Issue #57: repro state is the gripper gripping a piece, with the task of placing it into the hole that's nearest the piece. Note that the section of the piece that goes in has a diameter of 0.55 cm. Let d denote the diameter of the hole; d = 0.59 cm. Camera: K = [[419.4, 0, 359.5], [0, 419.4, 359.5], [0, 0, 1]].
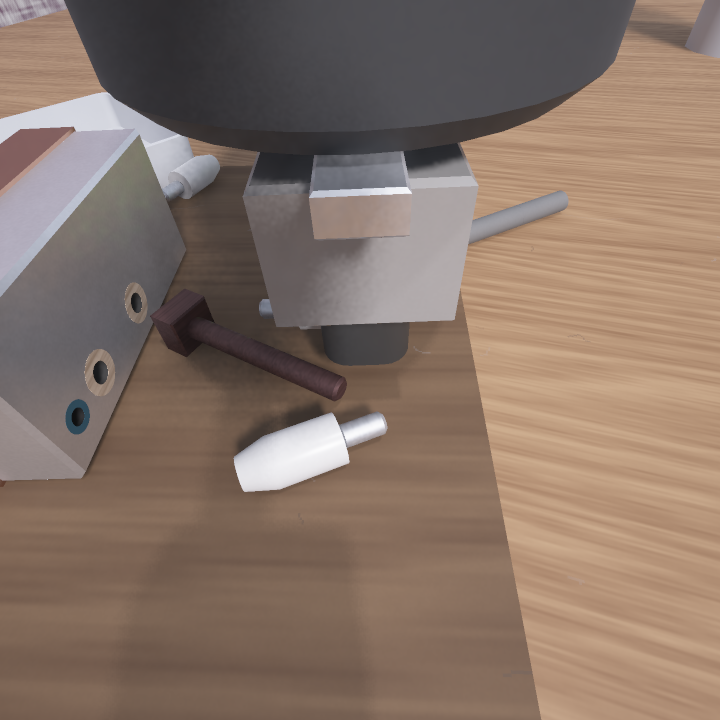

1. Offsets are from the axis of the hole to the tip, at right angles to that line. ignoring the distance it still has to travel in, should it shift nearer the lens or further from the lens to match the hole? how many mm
further from the lens, 3.1 mm
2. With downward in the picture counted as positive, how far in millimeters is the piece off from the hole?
+3.1 mm
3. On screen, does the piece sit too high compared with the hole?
No
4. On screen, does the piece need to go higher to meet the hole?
Yes
